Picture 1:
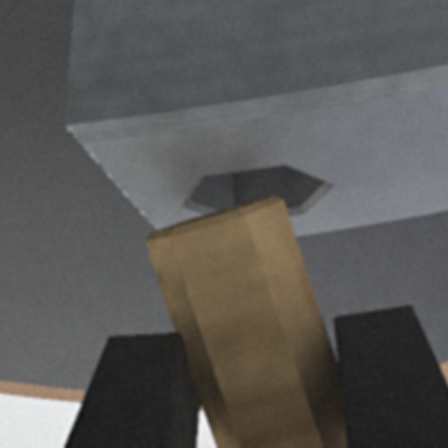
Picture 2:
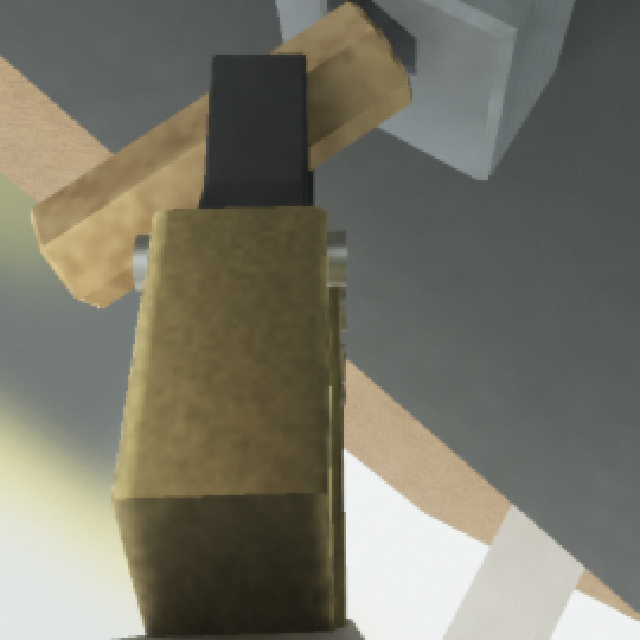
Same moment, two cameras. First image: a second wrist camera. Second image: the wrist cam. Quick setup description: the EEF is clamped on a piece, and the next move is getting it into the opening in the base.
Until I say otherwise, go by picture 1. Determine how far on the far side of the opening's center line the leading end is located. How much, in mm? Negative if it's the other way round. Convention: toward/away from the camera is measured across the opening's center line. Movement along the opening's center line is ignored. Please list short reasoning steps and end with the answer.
Picture 1: leading end at (211, 214), opening at (257, 196)
Picture 2: leading end at (384, 49), opening at (368, 33)
Let g be the gap along the axis, d the offset away from picture 1's camera, and s the offset to the right in picture 1
s ≈ -4.6 mm
In picture 1 it looks 1.4 mm out along the axis: 0.93 g + 0.38 d + 0.01 s = 1.4
In picture 2 it looks 2.7 mm across the axis (right is positive): -0.99 d + 0.16 s = 2.7
Solving: g = 3.0 mm, d = -3.5 mm
Answer: -3.5

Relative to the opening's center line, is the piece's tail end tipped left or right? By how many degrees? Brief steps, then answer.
Leading end at (211, 214)
20 mm back along its center line: (274, 400)
If it were straight, that would be at (225, 417)
The difference has a component of 50.1 px right
At about 10.85 px/mm, that's 50.1 / 10.85 = 4.6 mm
Its tail end leans asin(4.6 / 20) = 13° that way, so its leading end points left
Answer: 13° right

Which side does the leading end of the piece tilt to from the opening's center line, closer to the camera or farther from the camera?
Closer

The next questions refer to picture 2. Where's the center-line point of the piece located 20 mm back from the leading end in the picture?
(241, 144)

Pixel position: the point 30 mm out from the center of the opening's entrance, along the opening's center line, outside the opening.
(227, 229)

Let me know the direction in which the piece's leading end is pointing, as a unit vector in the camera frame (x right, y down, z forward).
[0.83, -0.55, 0.07]

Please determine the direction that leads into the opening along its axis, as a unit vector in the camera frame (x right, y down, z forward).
[0.53, -0.77, 0.37]

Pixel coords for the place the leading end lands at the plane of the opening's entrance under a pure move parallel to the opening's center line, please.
(398, 30)

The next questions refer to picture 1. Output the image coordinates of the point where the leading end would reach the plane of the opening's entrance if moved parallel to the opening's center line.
(210, 186)
